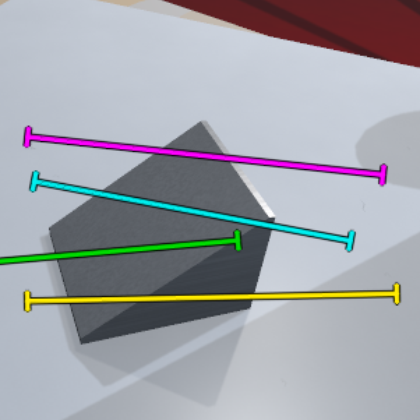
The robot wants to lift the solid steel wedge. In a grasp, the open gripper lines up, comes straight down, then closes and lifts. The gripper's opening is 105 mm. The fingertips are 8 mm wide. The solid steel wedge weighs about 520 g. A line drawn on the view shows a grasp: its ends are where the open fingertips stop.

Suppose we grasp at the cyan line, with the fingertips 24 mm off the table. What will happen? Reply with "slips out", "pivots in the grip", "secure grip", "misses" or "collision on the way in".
slips out
